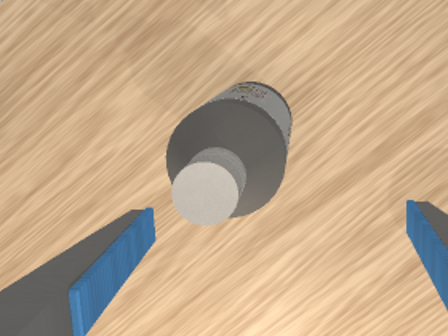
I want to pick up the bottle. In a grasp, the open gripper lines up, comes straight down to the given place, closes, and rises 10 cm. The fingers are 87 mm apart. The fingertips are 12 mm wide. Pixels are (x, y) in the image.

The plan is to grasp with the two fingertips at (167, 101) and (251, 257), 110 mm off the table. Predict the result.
It's held firmly, and lifts cleanly.
